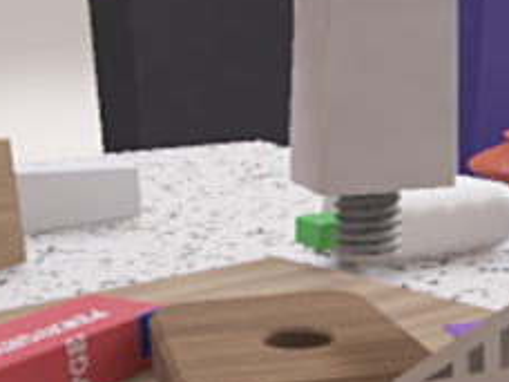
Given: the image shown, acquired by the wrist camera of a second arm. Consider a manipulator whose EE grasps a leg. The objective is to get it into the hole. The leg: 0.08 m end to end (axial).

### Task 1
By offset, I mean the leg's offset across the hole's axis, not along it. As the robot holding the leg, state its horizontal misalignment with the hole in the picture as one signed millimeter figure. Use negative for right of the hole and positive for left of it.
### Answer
-16.3 mm

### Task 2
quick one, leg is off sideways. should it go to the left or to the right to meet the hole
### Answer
to the left

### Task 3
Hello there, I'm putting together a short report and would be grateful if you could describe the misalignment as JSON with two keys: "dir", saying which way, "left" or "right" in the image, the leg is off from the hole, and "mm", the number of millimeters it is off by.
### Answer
{"dir": "right", "mm": 16.3}
